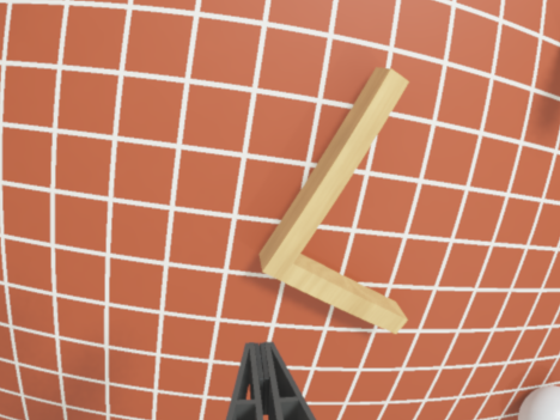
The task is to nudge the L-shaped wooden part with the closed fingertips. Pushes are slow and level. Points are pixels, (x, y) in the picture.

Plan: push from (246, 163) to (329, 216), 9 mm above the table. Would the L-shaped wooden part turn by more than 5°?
No
